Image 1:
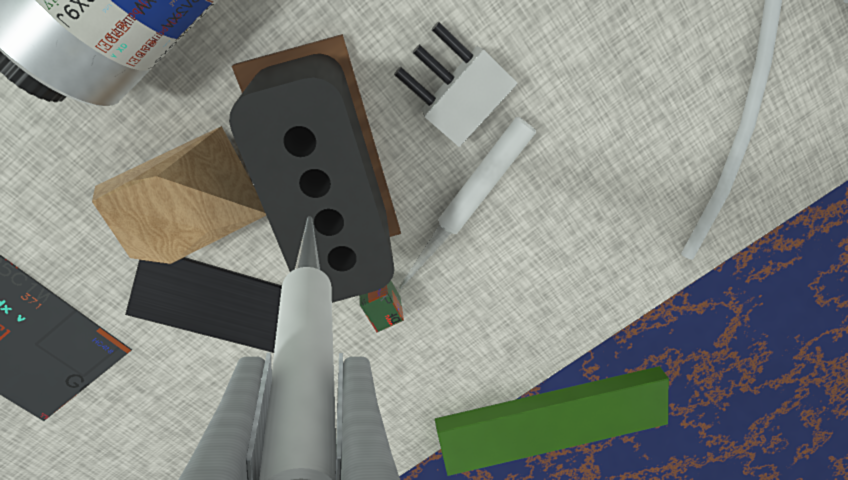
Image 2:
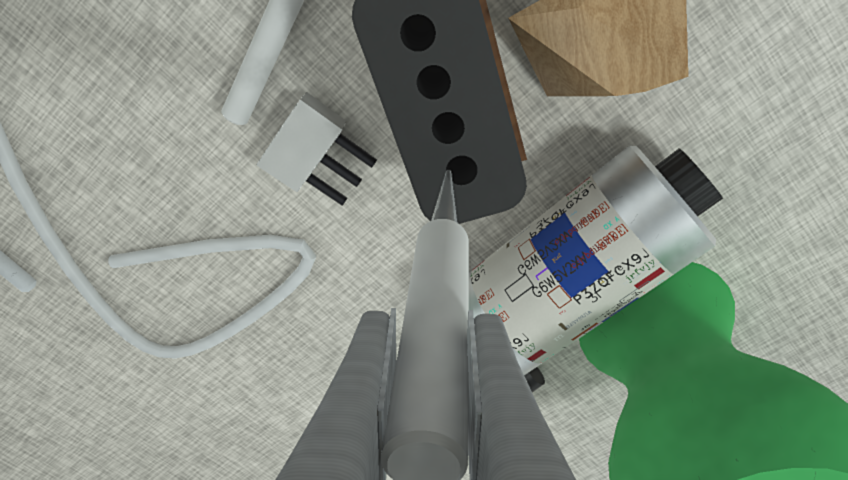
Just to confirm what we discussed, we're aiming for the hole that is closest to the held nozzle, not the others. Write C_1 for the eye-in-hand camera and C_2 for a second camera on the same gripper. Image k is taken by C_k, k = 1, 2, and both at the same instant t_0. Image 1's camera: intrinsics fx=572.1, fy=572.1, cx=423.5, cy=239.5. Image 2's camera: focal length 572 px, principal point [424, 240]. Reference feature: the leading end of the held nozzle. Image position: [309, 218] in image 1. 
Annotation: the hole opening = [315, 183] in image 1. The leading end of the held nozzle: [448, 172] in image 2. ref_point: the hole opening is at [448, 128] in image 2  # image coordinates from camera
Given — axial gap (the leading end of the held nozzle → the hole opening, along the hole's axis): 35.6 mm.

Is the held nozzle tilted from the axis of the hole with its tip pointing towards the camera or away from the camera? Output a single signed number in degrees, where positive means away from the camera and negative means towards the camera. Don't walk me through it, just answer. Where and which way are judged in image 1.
1

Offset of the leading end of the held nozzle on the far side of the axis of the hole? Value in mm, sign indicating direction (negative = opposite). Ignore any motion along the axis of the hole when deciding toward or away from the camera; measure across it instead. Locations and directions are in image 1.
-2.0

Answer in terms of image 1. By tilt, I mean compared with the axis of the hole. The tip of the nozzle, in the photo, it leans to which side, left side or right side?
left

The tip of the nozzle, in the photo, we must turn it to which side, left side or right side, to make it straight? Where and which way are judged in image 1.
right
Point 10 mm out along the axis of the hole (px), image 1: [313, 193]
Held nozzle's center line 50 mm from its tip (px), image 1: [306, 306]
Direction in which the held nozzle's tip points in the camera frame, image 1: [-0.16, -0.44, 0.88]
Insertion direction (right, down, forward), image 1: [-0.12, -0.44, 0.89]
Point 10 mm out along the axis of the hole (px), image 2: [448, 137]
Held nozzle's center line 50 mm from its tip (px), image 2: [441, 261]
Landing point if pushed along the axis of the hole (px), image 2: [447, 133]
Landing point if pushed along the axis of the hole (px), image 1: [315, 178]

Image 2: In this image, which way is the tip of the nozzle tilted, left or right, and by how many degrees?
Right, 2 degrees

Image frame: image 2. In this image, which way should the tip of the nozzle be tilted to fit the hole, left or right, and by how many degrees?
Left, 2 degrees
